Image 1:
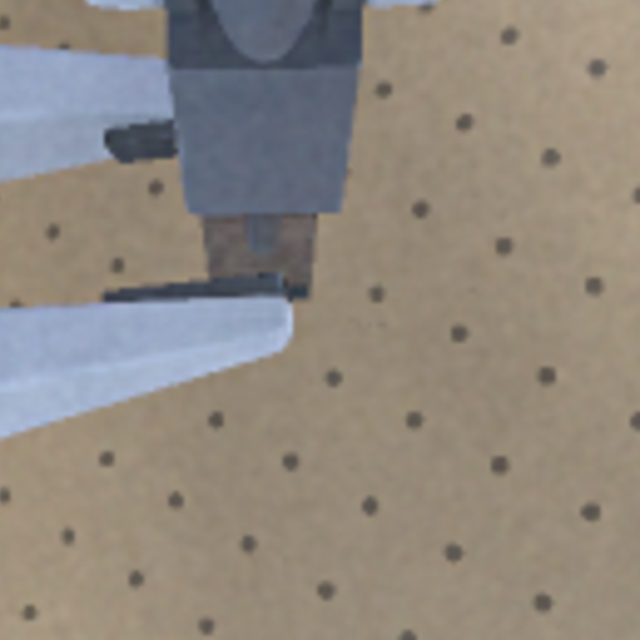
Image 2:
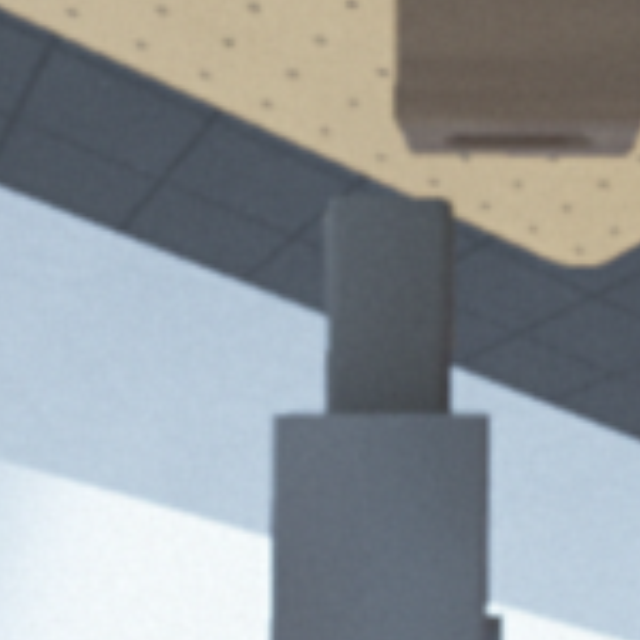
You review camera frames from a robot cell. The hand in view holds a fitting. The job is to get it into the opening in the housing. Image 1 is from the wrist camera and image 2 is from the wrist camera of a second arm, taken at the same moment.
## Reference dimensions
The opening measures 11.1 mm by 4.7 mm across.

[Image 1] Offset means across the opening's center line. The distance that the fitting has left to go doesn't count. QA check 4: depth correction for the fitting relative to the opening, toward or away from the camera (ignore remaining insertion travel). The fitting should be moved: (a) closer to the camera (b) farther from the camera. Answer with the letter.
b
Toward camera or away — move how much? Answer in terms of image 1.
9.9 mm away from the camera.
